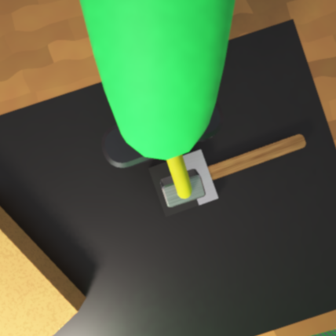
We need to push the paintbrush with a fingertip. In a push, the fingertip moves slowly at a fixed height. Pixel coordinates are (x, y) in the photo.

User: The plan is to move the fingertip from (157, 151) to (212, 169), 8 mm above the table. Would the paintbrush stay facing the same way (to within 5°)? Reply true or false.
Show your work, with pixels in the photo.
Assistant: In the photo, it goes mostly right.
The center of mass is at (209, 173).
The push's line passes through the center of mass.
Pushing right, through the center of mass, slides it with almost no turn.
Answer: true
